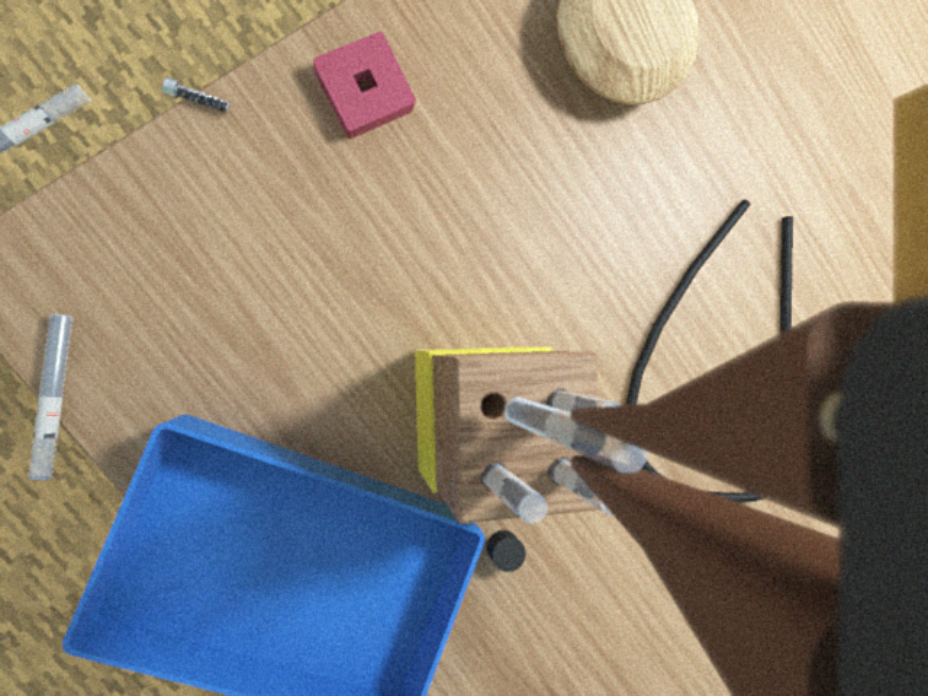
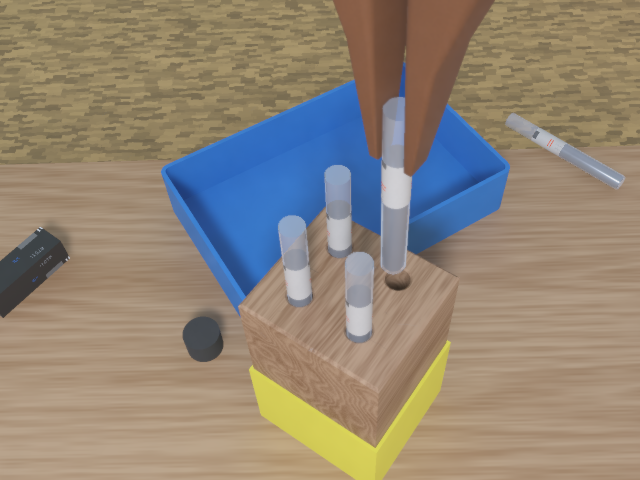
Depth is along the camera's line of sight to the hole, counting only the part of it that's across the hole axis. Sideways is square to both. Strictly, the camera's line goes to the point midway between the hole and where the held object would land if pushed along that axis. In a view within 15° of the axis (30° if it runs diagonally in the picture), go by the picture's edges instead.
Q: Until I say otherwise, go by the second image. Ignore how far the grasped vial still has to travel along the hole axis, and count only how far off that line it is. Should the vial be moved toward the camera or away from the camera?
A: away from the camera
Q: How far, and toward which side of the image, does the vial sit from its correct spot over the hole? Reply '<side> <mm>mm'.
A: left 2mm
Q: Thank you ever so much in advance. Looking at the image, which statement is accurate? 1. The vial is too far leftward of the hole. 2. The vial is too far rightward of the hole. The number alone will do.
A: 1
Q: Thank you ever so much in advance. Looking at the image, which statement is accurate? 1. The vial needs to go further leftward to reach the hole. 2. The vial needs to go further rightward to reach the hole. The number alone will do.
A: 2
